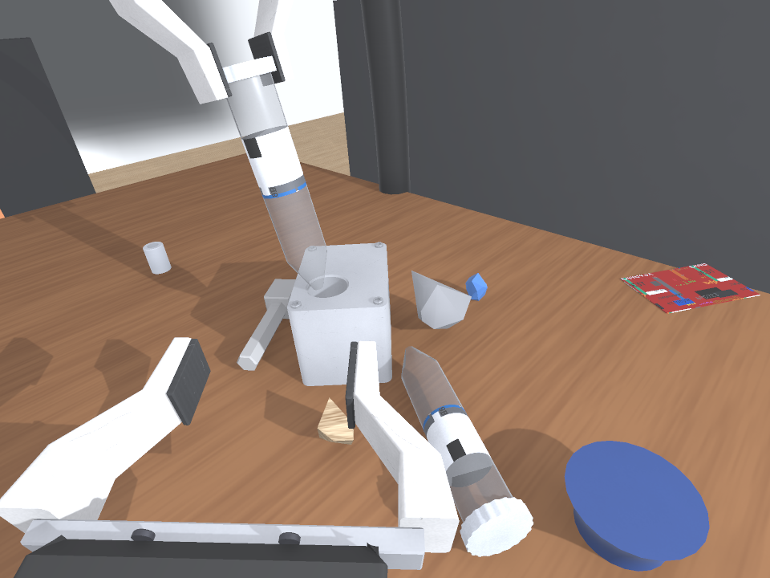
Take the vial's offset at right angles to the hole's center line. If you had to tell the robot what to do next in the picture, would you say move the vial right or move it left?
I'd say move it right.
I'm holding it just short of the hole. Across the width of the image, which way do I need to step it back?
To the right.
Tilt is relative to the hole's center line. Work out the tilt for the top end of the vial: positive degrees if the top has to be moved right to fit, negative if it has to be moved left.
+9°
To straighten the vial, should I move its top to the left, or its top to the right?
Top to the right
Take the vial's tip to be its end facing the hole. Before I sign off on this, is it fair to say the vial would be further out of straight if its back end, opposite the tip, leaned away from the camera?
Yes
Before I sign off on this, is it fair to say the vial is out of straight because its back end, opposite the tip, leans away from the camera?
Yes
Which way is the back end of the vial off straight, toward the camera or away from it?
Away from the camera, by 5°.
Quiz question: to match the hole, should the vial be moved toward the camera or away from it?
Away from it
